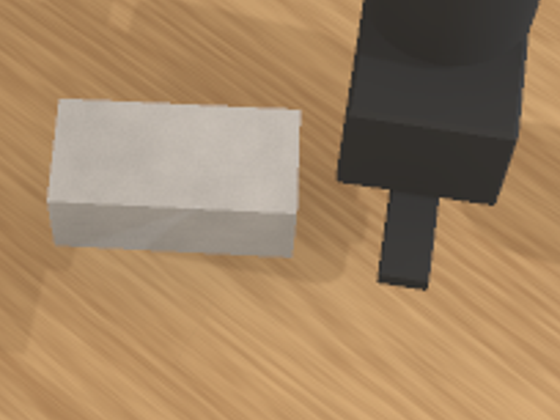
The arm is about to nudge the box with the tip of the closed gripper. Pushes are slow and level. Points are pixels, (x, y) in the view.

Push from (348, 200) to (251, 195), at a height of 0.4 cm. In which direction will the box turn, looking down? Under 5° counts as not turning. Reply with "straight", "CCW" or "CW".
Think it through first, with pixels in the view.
In the view, it goes mostly left.
The center of mass is at (176, 178). Projected to the push's height, it's at (176, 194).
The push's line passes through the center of mass.
Pushing left, through the center of mass, slides it with almost no turn.
Answer: straight
